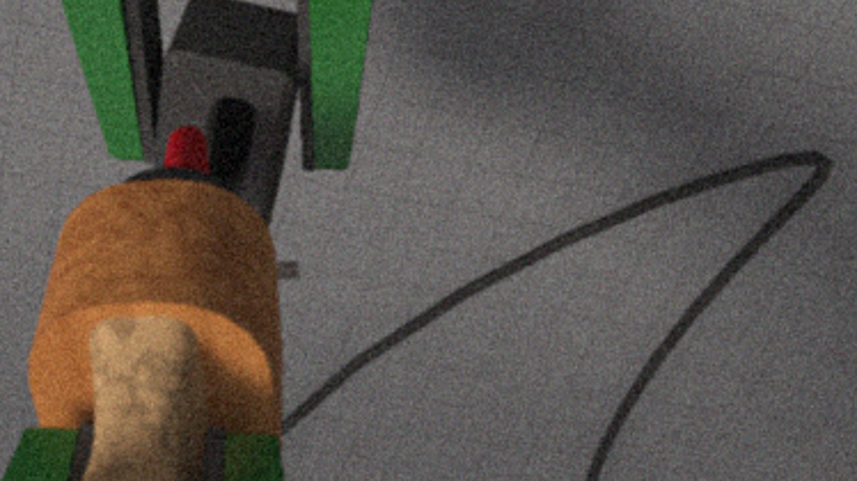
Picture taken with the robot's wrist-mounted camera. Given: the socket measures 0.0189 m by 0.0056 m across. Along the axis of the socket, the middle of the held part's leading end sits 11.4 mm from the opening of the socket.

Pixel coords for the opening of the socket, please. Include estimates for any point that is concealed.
(229, 155)
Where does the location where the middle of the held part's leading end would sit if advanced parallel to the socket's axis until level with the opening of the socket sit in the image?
(208, 128)
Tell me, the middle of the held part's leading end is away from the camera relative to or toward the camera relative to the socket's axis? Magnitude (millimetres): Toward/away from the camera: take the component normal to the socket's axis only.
Toward, 3.5 mm
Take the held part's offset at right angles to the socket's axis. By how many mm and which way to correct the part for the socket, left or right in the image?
4.0 mm right
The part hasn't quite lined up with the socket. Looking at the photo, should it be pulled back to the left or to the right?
It should be pulled back to the right.
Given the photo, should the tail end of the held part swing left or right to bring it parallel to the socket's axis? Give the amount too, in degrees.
Left, 6°
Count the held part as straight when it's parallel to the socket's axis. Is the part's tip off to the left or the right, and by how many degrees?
The left, 6°
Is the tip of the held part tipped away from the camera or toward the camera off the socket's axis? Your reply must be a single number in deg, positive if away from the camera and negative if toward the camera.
3
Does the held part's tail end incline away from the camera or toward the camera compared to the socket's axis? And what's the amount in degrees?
Toward, 3°
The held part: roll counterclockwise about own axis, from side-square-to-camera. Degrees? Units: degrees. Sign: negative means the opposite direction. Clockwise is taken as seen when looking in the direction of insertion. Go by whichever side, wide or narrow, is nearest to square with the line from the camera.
12
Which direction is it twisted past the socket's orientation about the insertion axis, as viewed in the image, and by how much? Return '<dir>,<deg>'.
counterclockwise,12
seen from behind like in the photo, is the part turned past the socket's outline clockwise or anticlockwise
anticlockwise
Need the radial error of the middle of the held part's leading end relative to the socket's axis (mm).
5.3 mm
